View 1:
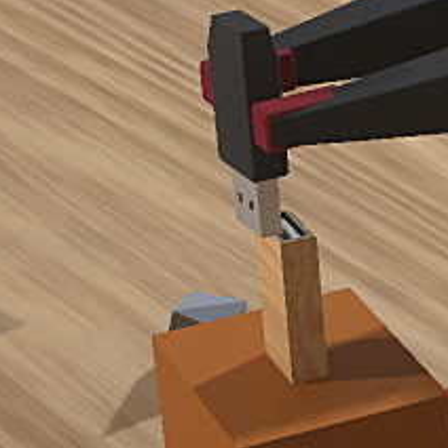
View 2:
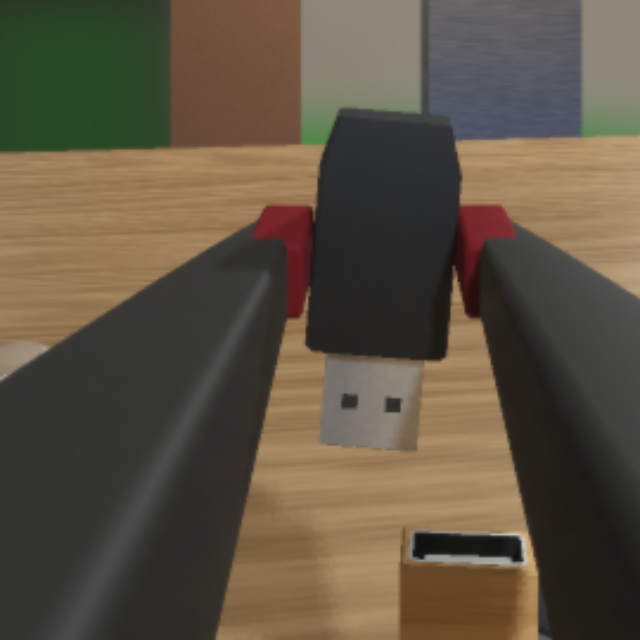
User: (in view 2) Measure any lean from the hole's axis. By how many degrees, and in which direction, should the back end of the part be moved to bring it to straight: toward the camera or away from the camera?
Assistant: 2°, away from the camera
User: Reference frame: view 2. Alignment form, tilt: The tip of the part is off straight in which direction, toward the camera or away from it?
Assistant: The tip is off straight by 2° away from the camera.
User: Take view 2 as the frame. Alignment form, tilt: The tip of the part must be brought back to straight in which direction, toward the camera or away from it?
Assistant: The tip must be brought back 2° toward the camera.
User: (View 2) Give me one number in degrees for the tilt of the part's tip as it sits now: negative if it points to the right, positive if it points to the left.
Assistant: +5°
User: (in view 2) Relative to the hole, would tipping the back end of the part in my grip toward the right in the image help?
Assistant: No
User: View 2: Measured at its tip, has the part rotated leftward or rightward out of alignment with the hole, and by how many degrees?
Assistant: Leftward, 5°
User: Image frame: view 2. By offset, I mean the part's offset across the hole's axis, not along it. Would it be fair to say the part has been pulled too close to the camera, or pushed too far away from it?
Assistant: pushed
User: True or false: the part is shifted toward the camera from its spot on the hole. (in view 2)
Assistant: False
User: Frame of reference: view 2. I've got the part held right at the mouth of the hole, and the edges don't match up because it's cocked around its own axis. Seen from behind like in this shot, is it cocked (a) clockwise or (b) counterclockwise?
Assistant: b
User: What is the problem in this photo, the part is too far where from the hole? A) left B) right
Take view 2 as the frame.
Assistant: A
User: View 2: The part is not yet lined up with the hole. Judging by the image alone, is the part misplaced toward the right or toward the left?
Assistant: Toward the left
